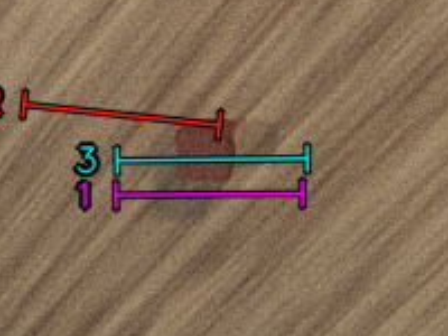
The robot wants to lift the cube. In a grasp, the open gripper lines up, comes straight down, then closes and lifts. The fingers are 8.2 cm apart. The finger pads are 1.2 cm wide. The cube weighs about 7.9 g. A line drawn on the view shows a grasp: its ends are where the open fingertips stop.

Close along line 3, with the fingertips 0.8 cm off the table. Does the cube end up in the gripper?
Yes.
